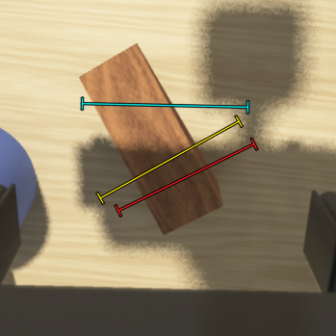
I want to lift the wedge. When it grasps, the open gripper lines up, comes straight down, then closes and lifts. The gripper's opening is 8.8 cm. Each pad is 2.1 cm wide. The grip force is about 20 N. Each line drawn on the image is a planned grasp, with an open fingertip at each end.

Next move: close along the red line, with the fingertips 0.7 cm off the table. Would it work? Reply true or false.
true
